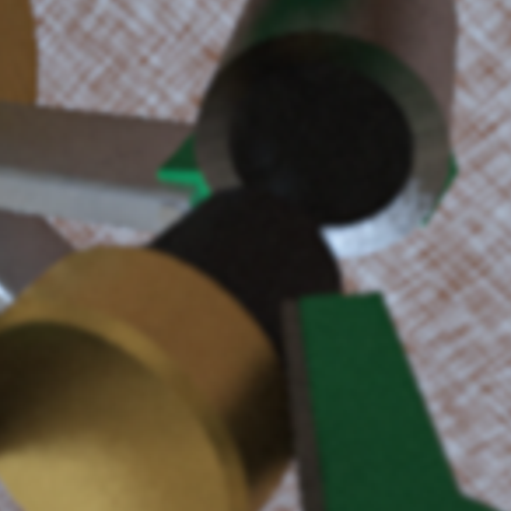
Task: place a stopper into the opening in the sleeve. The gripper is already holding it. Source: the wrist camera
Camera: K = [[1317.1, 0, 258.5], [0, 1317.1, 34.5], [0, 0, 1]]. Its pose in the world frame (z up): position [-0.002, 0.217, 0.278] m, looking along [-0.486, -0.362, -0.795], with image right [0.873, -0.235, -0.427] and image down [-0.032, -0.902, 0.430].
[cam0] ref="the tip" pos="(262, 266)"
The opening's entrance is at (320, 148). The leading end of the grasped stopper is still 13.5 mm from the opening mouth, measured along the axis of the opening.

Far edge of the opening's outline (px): (299, 225)
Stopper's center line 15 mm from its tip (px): (177, 360)
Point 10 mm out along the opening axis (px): (307, 200)
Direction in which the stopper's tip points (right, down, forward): [0.47, -0.38, 0.80]
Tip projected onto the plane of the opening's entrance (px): (283, 191)

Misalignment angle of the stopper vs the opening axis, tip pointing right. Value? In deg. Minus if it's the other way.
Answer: 18

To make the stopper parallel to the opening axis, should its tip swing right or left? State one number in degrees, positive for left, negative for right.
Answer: 18

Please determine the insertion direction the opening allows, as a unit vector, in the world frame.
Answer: [-0.29, 0.00, -0.96]

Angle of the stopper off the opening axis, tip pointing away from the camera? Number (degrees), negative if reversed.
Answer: -5

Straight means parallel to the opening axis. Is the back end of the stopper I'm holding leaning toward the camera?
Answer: No.

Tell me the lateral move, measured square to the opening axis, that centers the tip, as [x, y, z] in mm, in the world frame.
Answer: [4.6, 4.2, -1.4]

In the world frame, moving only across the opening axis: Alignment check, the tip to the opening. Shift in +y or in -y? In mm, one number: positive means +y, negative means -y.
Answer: 4

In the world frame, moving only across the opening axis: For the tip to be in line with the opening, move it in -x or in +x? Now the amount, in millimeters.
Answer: 5 mm +x

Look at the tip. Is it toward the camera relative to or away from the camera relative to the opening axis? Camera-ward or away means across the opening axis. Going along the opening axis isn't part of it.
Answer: Away

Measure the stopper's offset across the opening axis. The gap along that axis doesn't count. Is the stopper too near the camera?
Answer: No

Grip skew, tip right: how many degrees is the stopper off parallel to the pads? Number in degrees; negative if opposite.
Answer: 31
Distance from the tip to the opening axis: 6 mm
